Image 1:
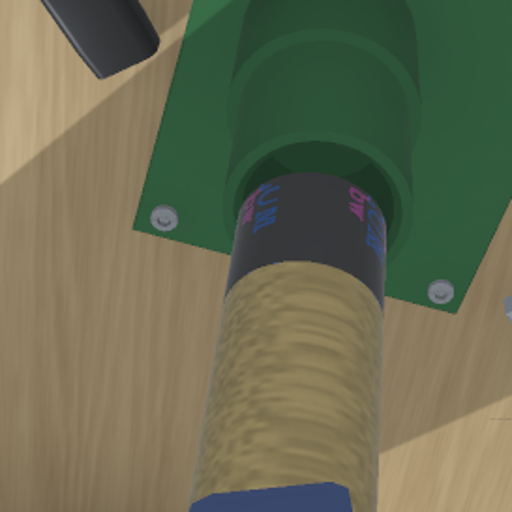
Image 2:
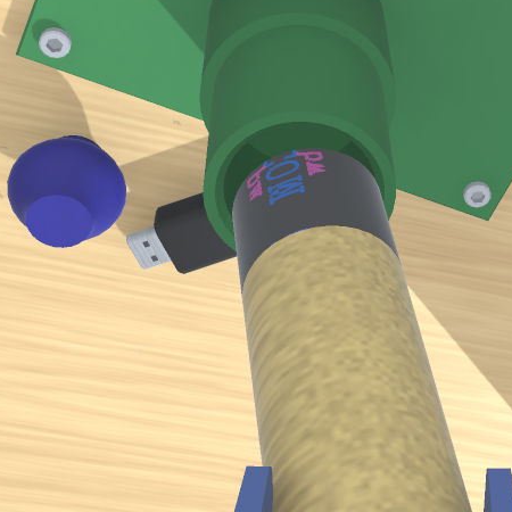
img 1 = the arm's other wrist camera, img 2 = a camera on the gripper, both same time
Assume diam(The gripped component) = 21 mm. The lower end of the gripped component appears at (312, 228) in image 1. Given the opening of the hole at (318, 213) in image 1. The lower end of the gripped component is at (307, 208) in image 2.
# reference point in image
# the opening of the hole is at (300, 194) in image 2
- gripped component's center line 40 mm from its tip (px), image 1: (289, 454)
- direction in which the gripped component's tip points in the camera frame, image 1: [0.02, -0.67, 0.74]
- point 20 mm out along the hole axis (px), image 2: (302, 279)
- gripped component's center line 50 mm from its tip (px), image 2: (361, 476)
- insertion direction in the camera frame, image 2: [-0.13, -0.53, 0.84]
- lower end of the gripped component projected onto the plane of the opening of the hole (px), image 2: (307, 199)
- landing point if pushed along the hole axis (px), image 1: (312, 219)
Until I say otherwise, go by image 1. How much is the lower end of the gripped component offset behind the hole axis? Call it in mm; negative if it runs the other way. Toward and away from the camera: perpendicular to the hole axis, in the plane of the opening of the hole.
1.1
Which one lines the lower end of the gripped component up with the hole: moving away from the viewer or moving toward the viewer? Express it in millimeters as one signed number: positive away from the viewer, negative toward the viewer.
-1.1
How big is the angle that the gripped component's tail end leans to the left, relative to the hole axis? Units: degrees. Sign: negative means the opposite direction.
1.2
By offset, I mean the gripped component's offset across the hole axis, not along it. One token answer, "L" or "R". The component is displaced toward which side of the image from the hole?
L
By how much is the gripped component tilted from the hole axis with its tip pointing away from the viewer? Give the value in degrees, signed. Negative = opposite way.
-6.3
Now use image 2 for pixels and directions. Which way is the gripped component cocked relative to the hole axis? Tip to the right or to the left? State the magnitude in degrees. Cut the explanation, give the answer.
left, 5.9°
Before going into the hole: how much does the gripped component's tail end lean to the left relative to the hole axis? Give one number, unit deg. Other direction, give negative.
-5.9
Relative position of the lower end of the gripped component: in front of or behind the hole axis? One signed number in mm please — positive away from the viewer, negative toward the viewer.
0.9
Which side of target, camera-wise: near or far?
Far.
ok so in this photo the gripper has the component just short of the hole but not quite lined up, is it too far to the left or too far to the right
too far to the right
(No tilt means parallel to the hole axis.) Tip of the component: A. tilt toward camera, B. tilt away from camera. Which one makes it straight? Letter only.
B
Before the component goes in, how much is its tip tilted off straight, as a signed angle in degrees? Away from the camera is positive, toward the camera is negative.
-2.3°
